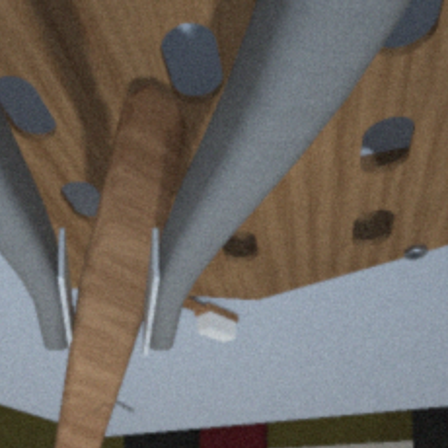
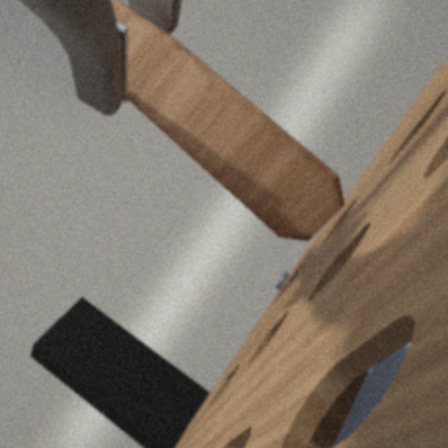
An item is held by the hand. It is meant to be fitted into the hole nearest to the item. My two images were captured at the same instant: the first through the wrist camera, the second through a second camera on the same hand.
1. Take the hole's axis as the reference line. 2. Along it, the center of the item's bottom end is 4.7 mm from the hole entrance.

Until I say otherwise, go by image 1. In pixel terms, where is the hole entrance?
(192, 66)

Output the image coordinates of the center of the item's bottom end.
(160, 99)

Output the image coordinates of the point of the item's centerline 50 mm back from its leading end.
(105, 330)

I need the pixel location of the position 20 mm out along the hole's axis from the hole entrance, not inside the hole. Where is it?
(189, 160)

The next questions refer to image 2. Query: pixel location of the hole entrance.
(337, 263)

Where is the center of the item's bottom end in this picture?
(326, 223)

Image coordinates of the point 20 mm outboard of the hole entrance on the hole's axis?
(232, 196)

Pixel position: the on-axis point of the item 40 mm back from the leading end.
(161, 78)

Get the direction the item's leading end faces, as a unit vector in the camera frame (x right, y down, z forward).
[0.69, 0.68, -0.27]

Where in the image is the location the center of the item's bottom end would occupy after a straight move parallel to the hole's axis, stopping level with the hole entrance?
(351, 238)

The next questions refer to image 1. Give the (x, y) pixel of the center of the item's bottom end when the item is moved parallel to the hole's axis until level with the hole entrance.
(161, 78)

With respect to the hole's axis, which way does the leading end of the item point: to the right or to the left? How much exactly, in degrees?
Right, 10°

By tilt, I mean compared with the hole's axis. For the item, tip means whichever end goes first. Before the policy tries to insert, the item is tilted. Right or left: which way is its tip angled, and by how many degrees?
Right, 10 degrees

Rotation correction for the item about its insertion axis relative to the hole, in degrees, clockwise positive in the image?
+43

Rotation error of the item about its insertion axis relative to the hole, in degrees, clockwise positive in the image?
-43

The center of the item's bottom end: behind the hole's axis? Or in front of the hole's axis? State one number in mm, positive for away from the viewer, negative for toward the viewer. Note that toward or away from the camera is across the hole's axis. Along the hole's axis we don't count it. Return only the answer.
2.5

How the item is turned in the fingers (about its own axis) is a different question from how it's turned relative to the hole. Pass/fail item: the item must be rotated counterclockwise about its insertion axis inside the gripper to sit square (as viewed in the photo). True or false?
True

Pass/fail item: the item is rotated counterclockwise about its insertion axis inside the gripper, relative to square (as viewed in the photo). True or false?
False

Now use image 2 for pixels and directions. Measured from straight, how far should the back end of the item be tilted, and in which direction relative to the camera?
3°, toward the camera
